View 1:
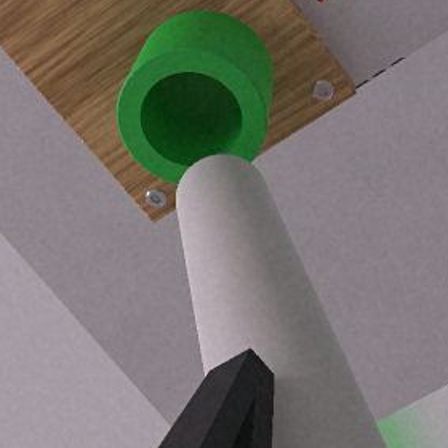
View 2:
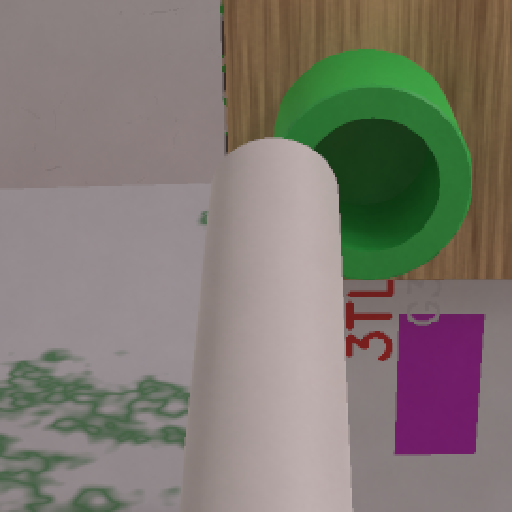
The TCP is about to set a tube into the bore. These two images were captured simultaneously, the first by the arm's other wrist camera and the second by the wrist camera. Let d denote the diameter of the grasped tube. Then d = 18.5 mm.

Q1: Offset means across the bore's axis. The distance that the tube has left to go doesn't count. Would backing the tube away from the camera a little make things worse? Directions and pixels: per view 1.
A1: Yes

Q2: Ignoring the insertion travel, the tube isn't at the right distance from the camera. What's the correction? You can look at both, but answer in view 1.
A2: Bring it closer to the camera.

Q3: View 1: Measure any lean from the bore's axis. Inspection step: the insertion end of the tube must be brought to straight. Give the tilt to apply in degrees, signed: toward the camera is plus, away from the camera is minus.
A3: 12°

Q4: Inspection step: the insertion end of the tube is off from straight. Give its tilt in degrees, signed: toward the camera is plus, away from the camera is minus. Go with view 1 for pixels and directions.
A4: -12°

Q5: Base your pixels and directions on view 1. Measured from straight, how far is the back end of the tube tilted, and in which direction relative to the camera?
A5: 12°, toward the camera

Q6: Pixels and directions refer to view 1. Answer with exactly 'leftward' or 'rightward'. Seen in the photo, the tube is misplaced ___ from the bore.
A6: rightward

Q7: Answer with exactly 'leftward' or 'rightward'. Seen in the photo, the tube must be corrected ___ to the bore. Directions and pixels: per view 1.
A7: leftward

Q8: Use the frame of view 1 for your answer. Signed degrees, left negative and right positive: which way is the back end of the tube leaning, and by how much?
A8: +9°
